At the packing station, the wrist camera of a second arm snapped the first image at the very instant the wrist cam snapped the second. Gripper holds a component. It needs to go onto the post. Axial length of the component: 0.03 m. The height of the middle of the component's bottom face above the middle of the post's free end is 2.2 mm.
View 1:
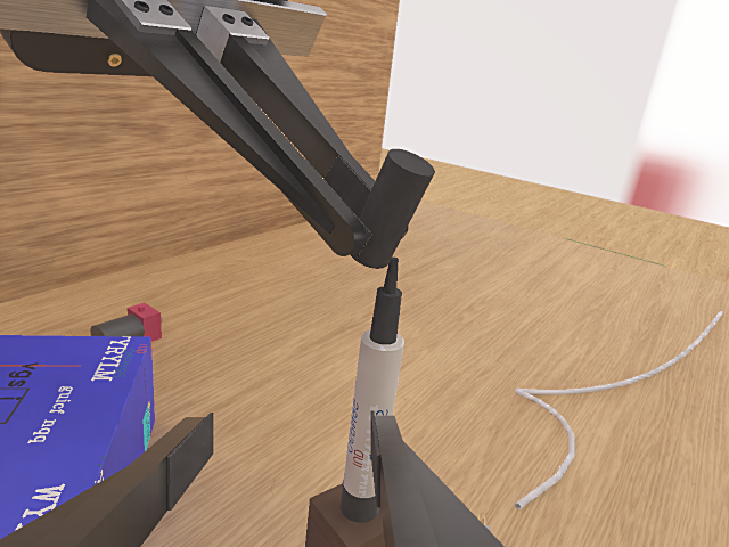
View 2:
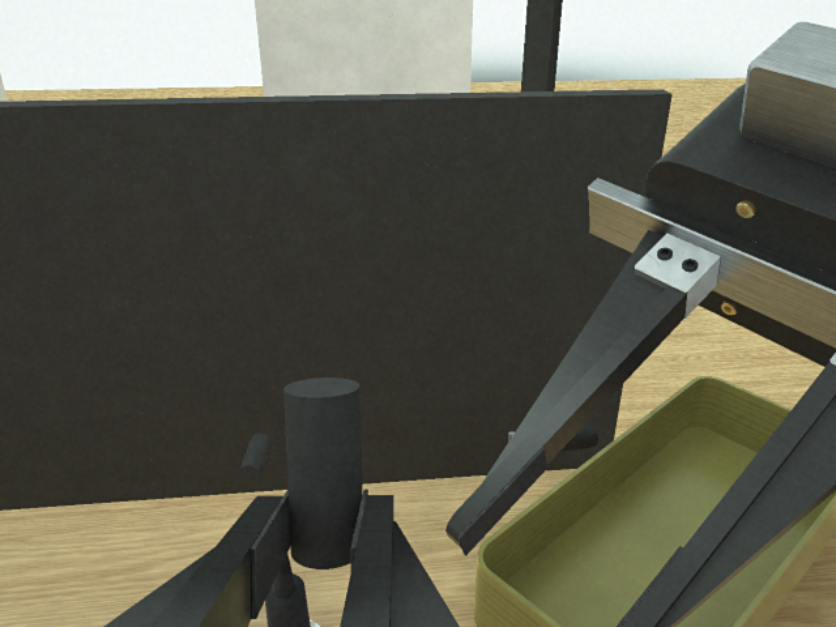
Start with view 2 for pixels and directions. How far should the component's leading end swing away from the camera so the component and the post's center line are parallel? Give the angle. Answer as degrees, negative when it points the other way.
20
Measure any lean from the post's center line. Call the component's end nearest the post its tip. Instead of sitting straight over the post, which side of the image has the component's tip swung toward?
Left
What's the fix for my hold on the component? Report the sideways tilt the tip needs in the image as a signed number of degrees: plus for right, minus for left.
3°
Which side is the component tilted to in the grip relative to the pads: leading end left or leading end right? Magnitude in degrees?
1° right
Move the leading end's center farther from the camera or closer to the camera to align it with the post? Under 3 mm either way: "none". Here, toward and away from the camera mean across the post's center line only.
Farther
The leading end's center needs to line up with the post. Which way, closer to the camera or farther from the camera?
Farther
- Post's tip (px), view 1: (394, 258)
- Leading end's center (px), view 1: (367, 254)
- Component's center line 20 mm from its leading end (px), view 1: (395, 195)
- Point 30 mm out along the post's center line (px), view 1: (408, 155)
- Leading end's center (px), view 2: (327, 551)
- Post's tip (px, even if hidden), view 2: (279, 548)
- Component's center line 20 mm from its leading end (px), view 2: (323, 443)
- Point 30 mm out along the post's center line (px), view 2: (262, 416)
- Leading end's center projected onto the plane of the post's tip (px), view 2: (328, 560)
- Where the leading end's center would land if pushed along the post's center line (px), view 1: (366, 261)
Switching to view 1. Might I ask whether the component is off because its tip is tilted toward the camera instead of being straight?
No
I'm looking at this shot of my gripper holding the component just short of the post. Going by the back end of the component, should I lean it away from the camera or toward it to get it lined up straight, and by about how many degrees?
Away from the camera, 11°
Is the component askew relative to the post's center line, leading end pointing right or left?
Left
